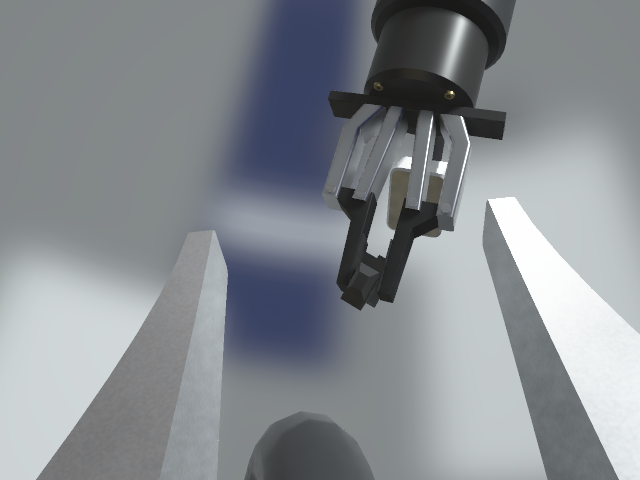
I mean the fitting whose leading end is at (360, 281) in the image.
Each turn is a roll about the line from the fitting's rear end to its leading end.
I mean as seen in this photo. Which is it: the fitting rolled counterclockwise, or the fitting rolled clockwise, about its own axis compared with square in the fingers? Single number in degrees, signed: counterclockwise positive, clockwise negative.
-18
